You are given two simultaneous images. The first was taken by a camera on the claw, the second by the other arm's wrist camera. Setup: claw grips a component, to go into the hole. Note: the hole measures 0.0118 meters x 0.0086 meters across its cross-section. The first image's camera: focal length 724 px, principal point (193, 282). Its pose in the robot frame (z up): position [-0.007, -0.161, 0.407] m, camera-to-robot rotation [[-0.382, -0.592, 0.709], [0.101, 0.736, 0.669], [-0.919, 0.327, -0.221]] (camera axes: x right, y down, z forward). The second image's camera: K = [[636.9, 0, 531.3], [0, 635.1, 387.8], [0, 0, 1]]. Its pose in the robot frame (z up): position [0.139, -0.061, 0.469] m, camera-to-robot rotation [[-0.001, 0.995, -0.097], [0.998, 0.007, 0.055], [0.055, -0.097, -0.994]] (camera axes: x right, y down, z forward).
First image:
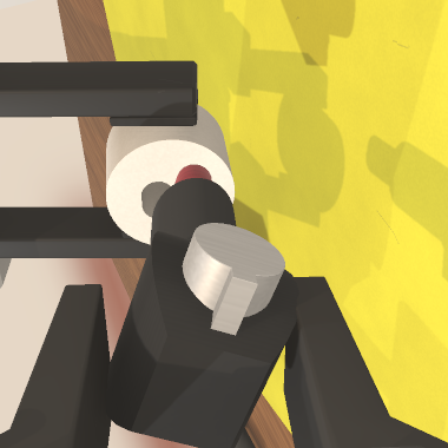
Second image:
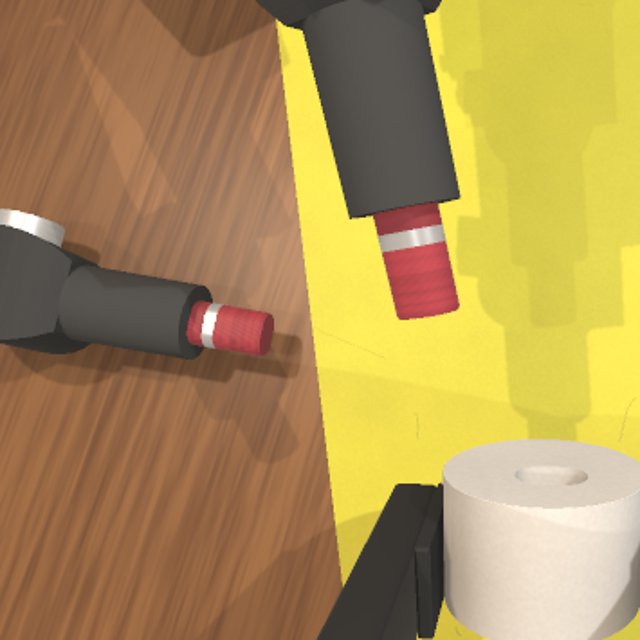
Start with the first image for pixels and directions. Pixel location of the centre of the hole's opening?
(158, 200)

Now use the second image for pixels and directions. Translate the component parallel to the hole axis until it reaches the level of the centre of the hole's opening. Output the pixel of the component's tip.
(431, 457)

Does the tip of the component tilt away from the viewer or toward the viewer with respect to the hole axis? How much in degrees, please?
3 deg away

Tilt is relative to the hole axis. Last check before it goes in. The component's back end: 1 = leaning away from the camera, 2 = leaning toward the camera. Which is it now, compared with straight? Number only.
2

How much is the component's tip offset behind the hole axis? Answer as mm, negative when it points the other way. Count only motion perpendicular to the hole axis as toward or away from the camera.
+9.1

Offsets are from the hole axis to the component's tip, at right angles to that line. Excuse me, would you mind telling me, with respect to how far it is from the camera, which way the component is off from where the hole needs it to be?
Too far from the camera

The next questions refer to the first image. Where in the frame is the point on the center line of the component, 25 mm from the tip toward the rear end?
(193, 239)

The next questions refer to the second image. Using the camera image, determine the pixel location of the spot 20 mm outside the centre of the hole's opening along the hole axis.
(554, 352)

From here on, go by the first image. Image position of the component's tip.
(191, 186)

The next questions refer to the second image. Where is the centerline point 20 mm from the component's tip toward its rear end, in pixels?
(400, 188)

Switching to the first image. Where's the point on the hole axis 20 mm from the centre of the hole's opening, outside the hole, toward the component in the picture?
(162, 248)

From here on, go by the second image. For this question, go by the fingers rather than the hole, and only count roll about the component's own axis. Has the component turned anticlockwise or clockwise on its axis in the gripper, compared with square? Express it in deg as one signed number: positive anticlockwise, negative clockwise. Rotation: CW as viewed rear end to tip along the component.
-20

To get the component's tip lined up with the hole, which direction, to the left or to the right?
Right

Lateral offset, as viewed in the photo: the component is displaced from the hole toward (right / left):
Left

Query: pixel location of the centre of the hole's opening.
(551, 475)

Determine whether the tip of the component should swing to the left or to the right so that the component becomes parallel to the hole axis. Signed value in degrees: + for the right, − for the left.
-11

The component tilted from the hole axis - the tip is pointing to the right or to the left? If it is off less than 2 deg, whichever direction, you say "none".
Right

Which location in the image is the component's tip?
(429, 313)

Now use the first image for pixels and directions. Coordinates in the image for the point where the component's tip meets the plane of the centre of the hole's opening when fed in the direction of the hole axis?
(183, 128)

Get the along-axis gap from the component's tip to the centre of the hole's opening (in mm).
24.8

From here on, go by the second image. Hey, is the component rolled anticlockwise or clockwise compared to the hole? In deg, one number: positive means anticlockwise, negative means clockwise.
-20

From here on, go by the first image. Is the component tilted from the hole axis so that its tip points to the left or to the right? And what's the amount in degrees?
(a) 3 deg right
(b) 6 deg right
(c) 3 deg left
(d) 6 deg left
a
